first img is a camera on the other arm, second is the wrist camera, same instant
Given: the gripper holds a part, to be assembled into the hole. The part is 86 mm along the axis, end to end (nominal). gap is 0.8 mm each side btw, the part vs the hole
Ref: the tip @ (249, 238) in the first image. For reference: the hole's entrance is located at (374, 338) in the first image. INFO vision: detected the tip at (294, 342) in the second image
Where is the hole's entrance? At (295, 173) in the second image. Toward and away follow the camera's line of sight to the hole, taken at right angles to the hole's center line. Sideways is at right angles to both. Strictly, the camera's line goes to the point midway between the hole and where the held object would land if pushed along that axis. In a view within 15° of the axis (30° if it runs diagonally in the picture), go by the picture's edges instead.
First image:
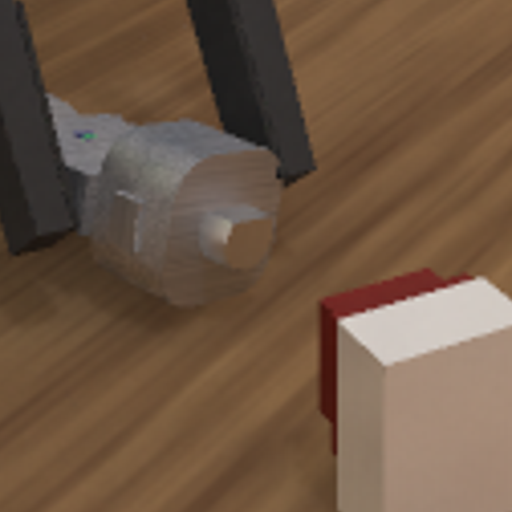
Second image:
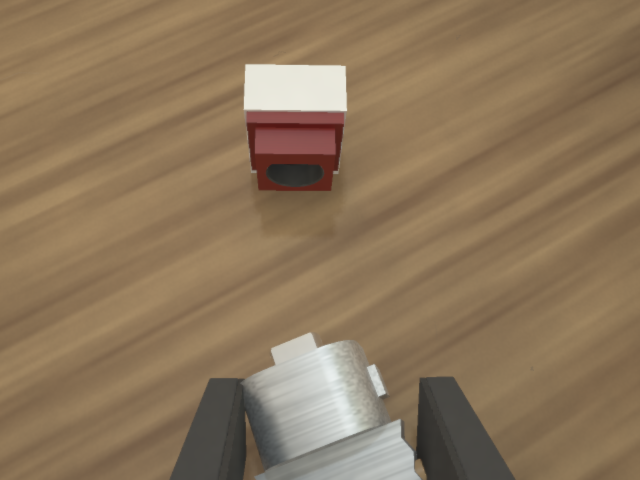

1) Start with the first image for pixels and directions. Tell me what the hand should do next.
Swing the part's rear end 15 degrees toward the top of the picture and 12 degrees away from the viewer, pivoting on its tip. Roll it 14 degrees clockwise, as seen from its rear end. Move the part 2 mm toward the top of the picture and 2 mm toward the viewer. Then push it straight in.

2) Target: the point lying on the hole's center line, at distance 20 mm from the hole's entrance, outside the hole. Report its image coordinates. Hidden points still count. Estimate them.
(308, 277)

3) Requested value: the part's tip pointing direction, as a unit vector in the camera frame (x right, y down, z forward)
[0.74, 0.19, -0.65]

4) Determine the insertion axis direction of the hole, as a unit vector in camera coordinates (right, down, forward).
[0.47, 0.26, -0.84]

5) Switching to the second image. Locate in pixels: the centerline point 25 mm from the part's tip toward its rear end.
(333, 454)

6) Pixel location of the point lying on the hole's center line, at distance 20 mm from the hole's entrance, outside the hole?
(294, 250)

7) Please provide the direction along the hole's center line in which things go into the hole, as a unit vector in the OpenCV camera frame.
[-0.01, -0.92, 0.39]

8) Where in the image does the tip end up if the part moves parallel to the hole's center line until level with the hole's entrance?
(294, 179)

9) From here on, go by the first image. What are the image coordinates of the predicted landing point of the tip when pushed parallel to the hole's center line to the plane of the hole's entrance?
(374, 356)

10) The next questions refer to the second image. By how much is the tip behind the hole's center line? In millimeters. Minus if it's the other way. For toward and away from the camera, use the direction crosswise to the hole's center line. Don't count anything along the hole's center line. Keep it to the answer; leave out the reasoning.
3

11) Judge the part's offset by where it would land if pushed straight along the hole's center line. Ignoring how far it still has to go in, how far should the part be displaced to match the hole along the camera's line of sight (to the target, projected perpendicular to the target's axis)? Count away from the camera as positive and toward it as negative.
-3 mm
